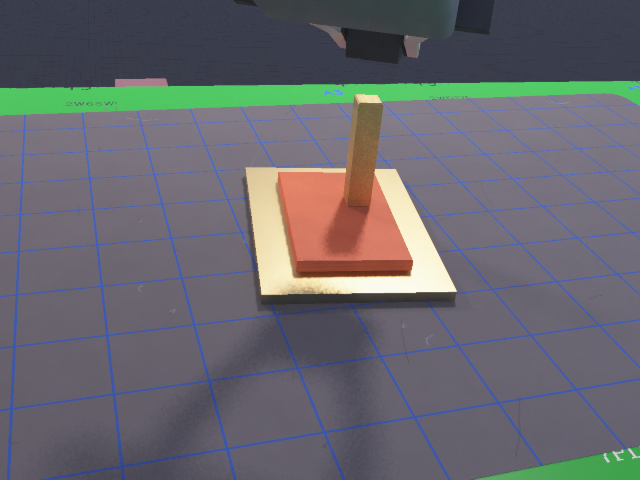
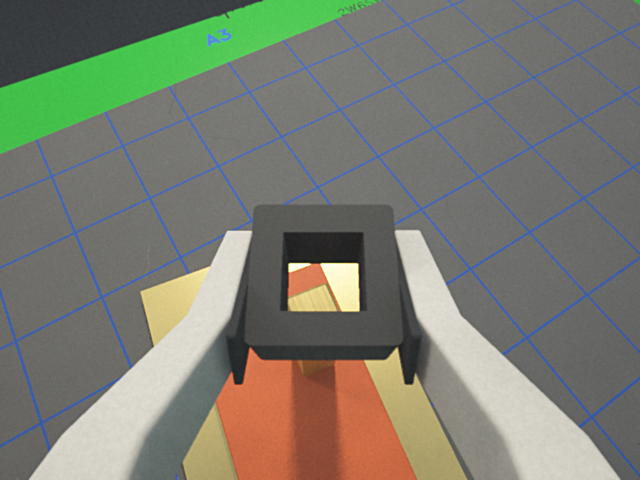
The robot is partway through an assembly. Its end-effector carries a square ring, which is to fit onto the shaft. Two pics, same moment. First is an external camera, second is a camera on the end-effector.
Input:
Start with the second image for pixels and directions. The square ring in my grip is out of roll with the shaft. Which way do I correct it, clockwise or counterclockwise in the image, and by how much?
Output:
Counterclockwise, by 23°.
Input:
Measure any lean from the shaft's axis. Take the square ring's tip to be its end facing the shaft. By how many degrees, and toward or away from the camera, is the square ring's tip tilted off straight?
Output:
2 degrees, away from the camera.
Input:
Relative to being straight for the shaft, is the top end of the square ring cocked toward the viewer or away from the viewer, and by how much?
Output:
Toward the viewer, 2°
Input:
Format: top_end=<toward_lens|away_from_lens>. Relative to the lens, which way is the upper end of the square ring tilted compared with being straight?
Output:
top_end=toward_lens
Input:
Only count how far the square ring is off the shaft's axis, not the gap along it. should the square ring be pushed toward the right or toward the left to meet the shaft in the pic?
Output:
toward the left
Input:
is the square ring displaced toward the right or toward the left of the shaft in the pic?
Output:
toward the right
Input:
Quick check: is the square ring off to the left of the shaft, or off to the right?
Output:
It's off to the right.
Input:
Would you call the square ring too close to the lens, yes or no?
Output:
Yes
